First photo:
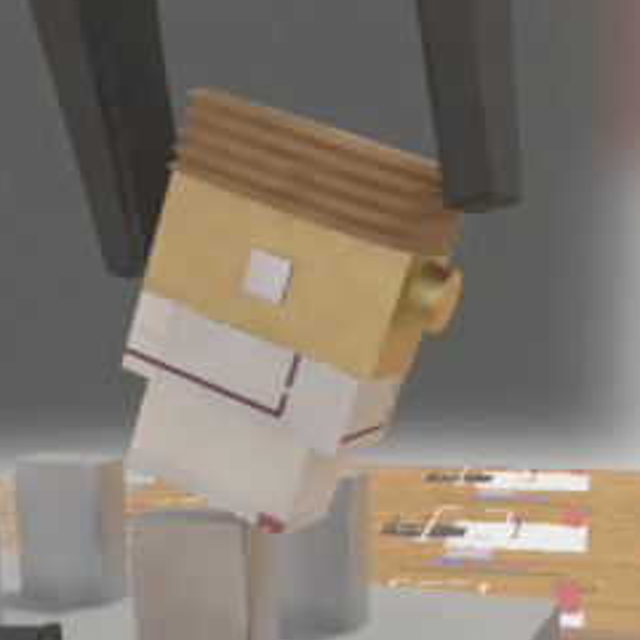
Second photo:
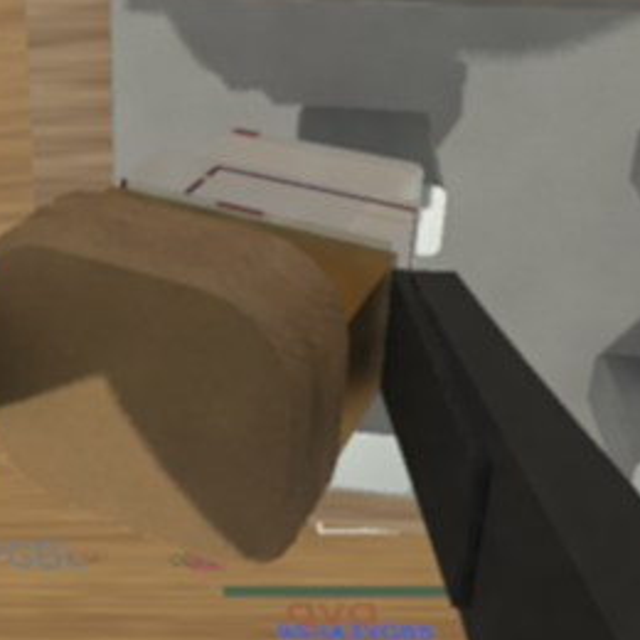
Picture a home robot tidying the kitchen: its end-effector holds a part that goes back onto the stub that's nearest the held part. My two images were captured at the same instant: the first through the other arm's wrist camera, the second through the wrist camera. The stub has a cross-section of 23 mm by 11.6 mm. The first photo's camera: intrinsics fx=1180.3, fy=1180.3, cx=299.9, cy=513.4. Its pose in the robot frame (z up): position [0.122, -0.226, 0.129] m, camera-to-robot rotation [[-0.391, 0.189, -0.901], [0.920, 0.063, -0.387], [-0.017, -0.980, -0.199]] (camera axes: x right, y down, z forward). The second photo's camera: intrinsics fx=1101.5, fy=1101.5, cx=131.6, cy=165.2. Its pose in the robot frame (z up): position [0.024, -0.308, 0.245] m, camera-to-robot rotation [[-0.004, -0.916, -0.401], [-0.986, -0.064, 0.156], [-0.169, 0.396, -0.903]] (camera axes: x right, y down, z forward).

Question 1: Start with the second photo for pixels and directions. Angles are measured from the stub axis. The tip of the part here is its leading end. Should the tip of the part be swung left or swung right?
It should be swung left.
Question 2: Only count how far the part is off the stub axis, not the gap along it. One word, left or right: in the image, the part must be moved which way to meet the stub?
right
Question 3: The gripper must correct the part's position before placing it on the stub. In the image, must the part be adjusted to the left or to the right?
To the right
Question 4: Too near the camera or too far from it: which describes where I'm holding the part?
Too near the camera.
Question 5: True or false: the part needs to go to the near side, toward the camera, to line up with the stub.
False
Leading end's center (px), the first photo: [227, 490]
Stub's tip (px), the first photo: [202, 513]
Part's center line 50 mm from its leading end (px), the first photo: [322, 184]
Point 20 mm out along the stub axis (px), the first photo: [198, 394]
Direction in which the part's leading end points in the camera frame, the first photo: [-0.30, 0.90, 0.32]
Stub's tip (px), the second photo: [365, 216]
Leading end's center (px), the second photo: [320, 200]
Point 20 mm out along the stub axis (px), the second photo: [368, 280]
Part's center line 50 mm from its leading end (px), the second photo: [159, 368]
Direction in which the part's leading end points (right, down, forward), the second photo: [0.50, -0.35, 0.79]
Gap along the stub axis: 5.1 mm
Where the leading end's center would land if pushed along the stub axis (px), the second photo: [320, 186]
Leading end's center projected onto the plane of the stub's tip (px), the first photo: [228, 521]
